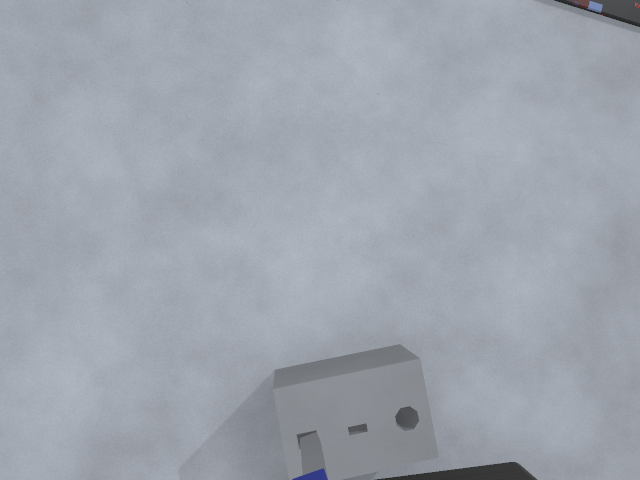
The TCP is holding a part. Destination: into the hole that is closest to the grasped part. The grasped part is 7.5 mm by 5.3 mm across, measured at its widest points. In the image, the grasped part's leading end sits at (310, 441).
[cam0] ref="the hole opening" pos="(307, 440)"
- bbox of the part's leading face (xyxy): [299, 431, 321, 450]
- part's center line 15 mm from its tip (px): (312, 456)
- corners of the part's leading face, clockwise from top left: (299, 438), (316, 431), (321, 443), (303, 450)
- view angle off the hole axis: 21 degrees
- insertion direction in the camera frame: [-0.08, 0.05, 1.00]
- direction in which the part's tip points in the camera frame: [-0.08, 0.05, 1.00]
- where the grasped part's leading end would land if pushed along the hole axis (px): (309, 430)
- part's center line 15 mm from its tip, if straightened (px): (312, 456)
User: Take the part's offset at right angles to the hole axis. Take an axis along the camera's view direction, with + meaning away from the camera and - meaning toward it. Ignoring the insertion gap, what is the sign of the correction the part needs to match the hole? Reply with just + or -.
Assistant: +
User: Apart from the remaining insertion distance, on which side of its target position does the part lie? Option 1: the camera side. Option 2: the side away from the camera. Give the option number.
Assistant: 1
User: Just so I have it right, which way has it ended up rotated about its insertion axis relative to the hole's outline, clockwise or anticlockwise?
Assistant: Anticlockwise
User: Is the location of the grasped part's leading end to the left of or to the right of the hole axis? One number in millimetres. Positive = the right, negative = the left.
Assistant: +1.1
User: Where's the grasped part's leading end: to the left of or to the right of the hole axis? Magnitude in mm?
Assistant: right, 1.1 mm
